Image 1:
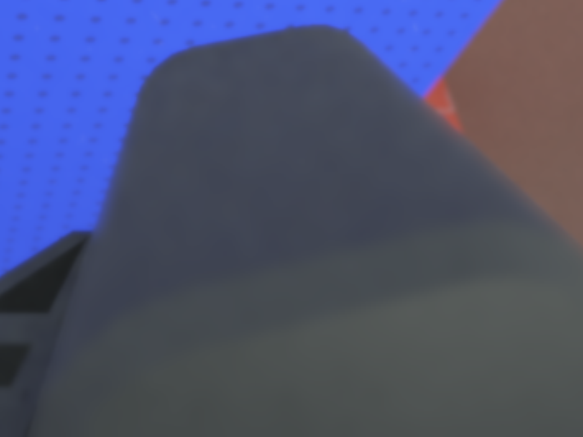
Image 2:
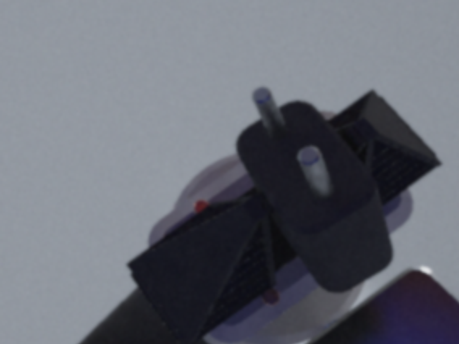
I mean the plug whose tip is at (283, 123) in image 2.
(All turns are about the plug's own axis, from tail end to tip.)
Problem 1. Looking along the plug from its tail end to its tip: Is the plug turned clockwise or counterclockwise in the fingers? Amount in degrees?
9° counterclockwise

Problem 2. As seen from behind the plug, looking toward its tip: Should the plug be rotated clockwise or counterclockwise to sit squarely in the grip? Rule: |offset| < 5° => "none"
Clockwise
